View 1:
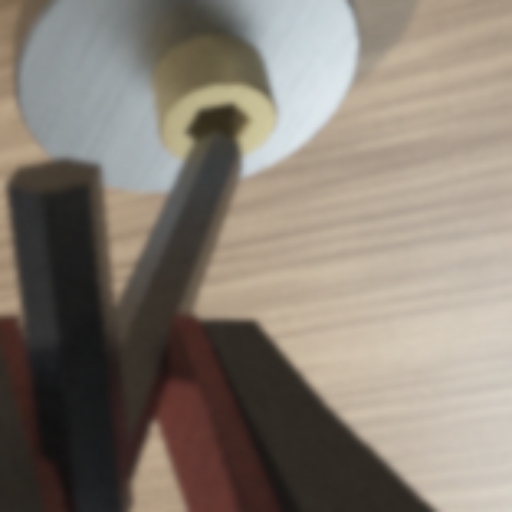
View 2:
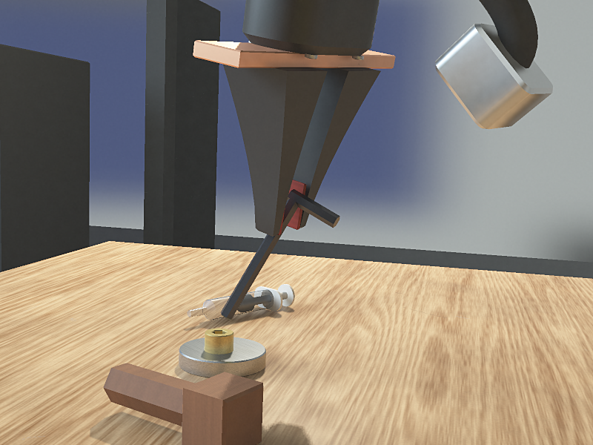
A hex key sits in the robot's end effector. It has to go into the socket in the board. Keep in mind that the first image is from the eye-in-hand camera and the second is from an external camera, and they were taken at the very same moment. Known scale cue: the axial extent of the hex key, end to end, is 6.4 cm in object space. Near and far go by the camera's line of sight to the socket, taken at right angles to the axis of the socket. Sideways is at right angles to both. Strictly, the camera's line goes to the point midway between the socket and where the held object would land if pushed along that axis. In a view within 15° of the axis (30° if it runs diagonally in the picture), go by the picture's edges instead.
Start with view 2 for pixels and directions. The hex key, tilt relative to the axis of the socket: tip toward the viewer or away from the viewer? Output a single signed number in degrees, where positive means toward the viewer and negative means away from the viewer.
3
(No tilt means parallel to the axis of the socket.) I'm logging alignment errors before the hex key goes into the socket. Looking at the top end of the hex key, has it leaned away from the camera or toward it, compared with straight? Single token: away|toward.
away
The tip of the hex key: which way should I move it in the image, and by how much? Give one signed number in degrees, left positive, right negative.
-29°
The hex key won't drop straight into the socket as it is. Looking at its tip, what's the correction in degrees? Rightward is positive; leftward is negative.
+29°
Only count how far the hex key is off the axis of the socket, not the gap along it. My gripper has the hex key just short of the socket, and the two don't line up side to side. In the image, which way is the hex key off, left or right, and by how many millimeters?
Right, 2.5 mm
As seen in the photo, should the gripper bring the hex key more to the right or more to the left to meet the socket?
It should bring it more to the left.
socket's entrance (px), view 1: (218, 126)
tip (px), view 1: (217, 156)
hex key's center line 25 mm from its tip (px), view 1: (178, 251)
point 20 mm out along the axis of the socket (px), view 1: (246, 259)
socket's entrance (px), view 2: (219, 332)
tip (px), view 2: (225, 316)
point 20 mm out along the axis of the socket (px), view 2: (220, 287)
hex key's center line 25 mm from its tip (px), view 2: (254, 268)
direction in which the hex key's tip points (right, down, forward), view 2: [-0.51, 0.86, 0.02]
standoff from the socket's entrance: 7.1 mm
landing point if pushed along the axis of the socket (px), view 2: (225, 332)
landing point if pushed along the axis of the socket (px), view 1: (208, 112)
